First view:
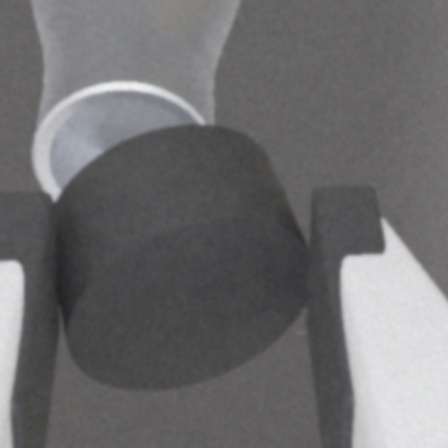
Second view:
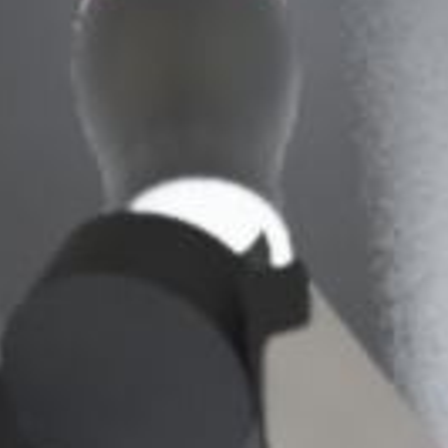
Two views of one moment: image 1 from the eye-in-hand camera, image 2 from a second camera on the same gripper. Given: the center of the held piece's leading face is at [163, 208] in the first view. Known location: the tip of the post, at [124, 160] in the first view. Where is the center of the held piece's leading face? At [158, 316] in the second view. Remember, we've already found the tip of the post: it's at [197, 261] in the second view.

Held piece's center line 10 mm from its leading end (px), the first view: [188, 289]
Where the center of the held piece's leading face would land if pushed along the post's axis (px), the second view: [157, 271]
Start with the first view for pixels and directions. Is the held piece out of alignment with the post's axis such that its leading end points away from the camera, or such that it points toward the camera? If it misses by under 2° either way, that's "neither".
Toward
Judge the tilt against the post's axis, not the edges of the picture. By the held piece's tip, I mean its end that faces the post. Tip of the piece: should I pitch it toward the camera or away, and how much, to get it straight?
Away, 7.6°
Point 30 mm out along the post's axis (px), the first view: [108, 392]
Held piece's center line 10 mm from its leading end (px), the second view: [128, 377]
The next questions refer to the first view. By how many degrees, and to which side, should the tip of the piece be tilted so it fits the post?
15.2° to the right
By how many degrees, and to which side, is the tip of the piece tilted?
15.2° to the left
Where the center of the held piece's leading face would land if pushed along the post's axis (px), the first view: [164, 160]
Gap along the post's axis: 7.5 mm
